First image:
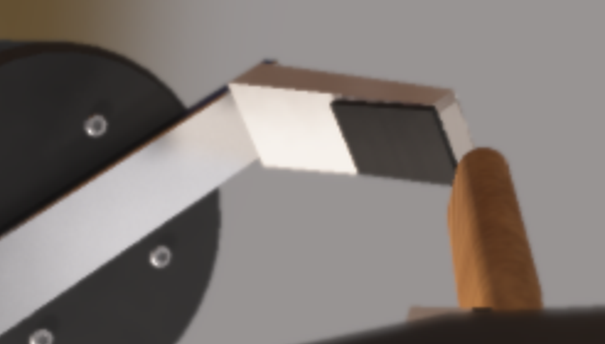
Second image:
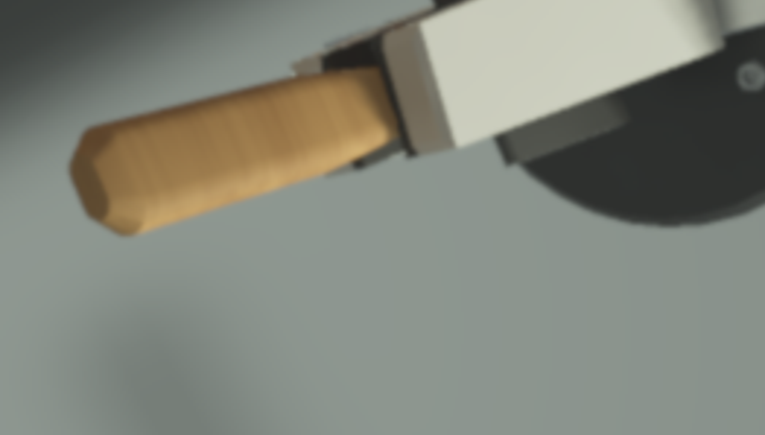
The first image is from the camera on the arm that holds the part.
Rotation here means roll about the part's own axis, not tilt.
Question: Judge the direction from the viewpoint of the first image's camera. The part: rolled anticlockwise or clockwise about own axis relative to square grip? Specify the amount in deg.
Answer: Clockwise, 11°
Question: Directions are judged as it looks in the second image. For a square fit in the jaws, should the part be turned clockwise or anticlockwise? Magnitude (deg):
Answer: Clockwise, 11°
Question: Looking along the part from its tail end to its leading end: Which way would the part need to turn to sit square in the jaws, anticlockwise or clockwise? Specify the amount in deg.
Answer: Anticlockwise, 11°
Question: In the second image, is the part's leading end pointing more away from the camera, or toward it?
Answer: Toward
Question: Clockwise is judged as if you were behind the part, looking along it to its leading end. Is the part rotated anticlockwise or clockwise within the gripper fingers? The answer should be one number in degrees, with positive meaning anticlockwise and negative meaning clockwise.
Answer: -11
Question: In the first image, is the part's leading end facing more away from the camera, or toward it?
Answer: Away
